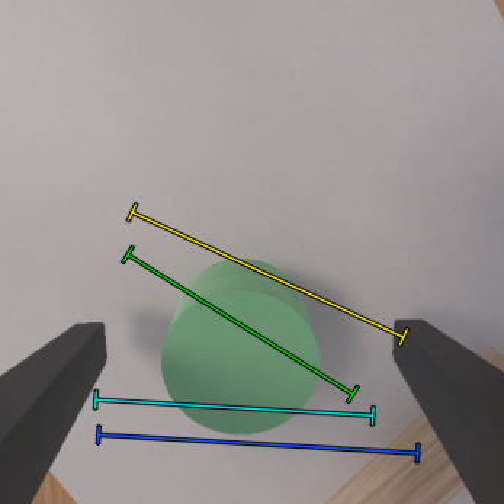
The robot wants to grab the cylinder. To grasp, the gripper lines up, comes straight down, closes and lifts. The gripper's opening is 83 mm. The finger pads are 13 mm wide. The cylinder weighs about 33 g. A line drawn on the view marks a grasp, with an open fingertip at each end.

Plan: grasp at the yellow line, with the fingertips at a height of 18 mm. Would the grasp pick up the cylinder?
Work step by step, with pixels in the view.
Open fingertips: (132, 212) and (403, 337)
Way in: clear.
The fingers overlap it by 9 mm from their tips.
They only catch its edge, so the first finger pushes it aside.
Answer: No.
